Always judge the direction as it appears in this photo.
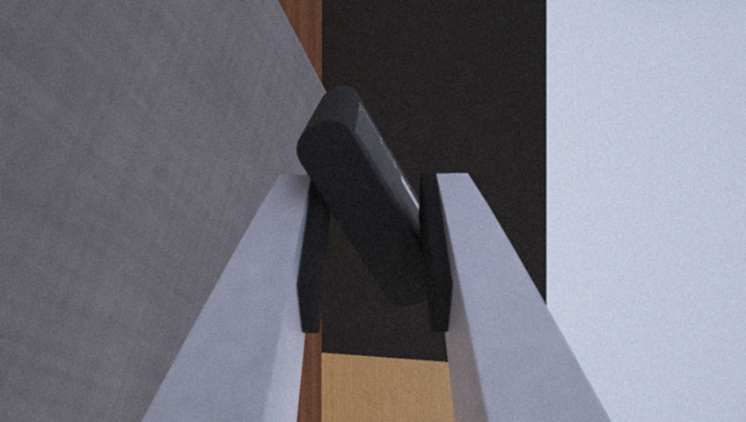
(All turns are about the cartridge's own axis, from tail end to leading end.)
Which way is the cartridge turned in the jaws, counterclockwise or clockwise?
Counterclockwise

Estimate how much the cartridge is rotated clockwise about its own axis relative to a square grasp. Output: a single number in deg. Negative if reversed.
-30
